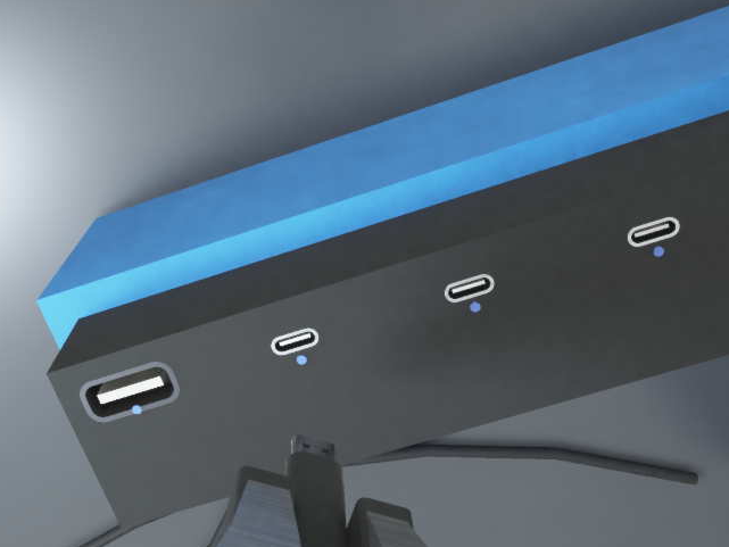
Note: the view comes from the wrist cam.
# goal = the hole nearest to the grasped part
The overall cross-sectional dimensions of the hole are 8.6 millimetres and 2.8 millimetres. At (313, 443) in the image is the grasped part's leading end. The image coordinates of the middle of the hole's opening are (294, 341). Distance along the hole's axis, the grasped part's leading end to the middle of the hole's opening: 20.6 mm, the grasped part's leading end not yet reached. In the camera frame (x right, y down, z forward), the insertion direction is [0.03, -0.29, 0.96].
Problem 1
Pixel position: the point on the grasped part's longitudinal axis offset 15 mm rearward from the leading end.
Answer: (314, 496)
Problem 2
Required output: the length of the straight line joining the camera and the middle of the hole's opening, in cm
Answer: 17.6 cm
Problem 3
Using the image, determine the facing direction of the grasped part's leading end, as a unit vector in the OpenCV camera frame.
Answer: [0.03, -0.29, 0.96]
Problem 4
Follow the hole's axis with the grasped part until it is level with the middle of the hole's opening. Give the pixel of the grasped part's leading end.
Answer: (313, 385)
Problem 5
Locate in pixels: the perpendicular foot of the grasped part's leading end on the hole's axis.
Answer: (293, 395)
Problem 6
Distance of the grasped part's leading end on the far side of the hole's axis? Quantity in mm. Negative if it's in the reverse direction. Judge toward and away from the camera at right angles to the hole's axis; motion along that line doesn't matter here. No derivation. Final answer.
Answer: 10.1
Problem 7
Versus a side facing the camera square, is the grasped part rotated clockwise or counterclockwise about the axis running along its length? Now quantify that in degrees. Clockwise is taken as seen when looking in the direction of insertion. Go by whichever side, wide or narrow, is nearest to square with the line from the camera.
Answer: 17° clockwise
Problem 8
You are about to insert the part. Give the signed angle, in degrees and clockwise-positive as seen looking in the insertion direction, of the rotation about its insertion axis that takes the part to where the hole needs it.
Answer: -36°
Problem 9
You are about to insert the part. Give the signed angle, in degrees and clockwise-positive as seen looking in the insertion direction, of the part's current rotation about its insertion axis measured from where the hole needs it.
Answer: +36°
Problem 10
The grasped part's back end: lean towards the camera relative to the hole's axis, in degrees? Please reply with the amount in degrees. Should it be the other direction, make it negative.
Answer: 0
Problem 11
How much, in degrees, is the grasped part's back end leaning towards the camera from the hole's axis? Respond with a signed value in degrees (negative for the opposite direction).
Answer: 0
